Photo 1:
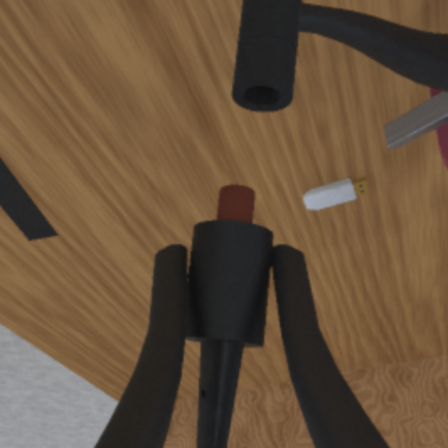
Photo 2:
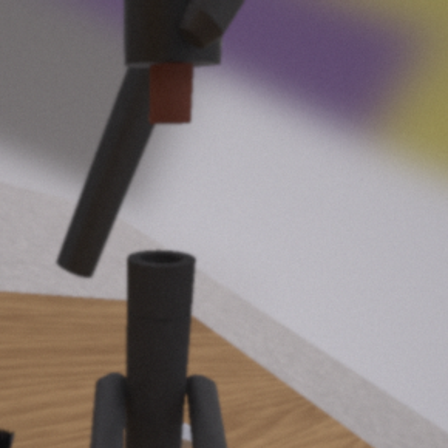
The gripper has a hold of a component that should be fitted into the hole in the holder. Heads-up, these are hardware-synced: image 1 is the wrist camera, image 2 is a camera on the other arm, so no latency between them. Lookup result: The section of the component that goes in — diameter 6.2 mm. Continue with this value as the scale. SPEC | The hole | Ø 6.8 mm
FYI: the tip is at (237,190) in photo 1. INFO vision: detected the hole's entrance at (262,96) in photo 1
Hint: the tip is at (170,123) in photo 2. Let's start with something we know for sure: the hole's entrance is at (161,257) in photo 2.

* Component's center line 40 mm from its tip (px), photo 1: (213,429)
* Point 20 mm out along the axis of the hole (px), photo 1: (251,200)
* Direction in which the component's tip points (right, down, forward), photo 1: [0.11, -0.98, 0.18]
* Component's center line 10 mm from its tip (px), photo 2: (172,42)
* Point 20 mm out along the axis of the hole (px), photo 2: (167,117)
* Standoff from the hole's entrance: 19 mm
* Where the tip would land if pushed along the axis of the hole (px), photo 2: (164,253)
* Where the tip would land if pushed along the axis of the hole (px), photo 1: (248,90)

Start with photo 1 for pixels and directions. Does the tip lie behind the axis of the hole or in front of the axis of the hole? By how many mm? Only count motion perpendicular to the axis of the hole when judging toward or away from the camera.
In front, 2 mm

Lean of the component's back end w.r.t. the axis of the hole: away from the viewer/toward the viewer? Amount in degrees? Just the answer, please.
Away, 1°

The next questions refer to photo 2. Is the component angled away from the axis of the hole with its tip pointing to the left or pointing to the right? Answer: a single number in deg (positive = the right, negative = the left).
1
